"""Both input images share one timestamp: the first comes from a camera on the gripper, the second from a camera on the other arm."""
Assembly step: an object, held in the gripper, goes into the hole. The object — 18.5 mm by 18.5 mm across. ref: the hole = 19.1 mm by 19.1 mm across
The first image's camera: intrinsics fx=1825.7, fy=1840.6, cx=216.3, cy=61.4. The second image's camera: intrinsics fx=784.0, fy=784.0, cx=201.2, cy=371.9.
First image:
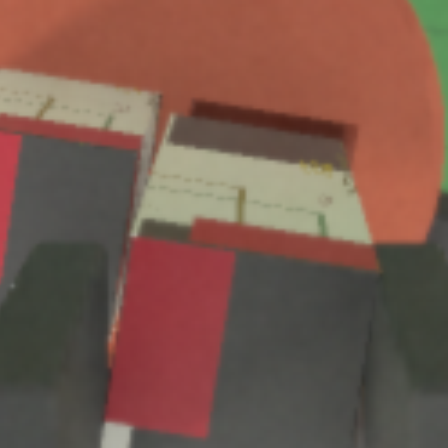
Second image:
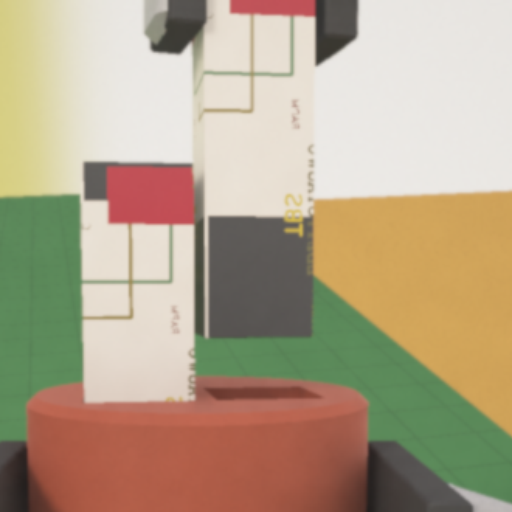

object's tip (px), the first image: [243, 211]
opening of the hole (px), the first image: [262, 195]
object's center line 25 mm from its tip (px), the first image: [241, 262]
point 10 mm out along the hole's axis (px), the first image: [263, 211]
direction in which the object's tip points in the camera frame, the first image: [0.02, -0.11, 0.99]
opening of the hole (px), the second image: [261, 392]
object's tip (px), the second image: [250, 335]
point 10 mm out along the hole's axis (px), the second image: [261, 338]
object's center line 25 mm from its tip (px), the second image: [249, 195]
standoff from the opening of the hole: 10.6 mm
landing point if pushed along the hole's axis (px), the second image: [249, 393]
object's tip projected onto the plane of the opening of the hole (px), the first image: [243, 193]
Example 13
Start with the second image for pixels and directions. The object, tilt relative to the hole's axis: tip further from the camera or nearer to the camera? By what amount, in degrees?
0 deg
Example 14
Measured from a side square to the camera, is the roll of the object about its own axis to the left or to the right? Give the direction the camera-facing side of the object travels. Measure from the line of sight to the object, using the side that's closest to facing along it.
right
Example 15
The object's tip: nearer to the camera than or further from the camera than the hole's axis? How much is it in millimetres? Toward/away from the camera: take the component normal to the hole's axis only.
0.5 mm nearer
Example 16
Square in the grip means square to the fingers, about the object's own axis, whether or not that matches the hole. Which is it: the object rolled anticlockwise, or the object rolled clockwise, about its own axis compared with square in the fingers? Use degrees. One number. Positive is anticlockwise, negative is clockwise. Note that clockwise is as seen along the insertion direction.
-9
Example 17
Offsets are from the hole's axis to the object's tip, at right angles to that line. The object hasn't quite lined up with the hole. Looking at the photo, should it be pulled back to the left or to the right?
It should be pulled back to the right.
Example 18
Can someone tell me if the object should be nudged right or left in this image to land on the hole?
It should be nudged right.
